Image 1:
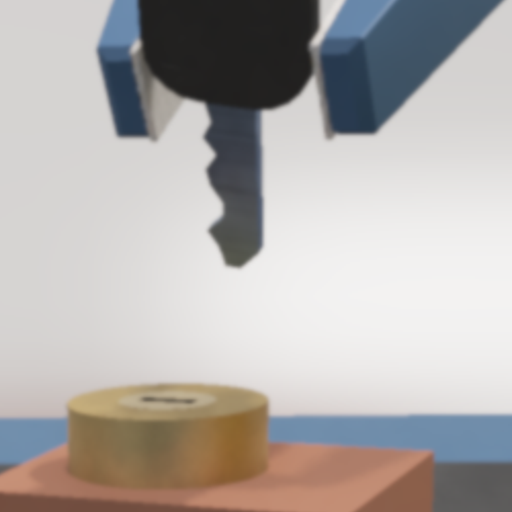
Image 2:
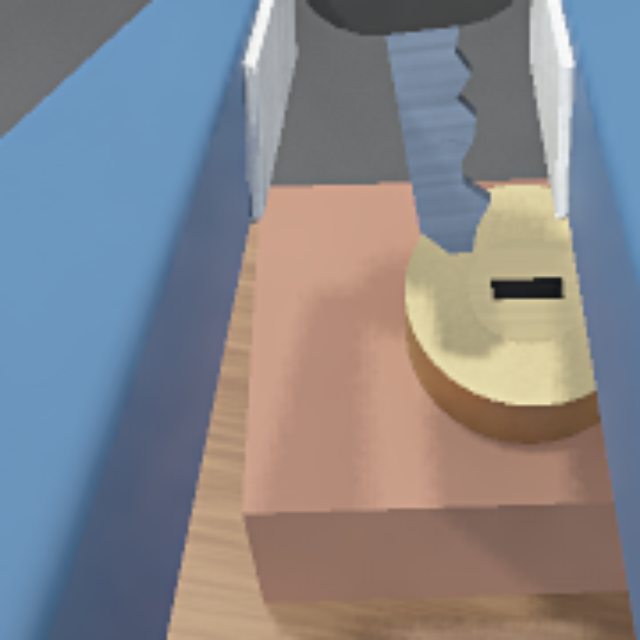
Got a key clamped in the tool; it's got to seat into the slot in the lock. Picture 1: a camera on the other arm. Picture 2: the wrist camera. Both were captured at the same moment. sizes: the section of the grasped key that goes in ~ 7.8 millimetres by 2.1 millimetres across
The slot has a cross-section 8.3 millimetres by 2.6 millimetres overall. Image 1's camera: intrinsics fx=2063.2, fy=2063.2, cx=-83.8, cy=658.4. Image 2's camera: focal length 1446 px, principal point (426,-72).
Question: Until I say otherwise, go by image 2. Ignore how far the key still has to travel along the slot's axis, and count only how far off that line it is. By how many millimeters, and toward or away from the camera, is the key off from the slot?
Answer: 6.4 mm toward the camera.
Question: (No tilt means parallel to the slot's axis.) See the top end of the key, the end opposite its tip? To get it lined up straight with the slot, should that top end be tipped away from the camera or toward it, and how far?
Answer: Toward the camera, 25.9 degrees.
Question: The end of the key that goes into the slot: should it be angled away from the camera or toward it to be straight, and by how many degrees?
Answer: Away from the camera, 25.9°
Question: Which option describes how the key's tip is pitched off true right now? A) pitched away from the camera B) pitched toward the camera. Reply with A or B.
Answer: B
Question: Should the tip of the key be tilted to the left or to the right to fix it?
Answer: The tip should be tilted to the left.
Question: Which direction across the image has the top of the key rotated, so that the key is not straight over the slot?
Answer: Left
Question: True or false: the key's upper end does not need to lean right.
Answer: false
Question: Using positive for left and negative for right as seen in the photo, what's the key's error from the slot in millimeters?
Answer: +7.5 mm
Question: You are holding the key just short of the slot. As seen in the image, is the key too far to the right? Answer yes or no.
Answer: No
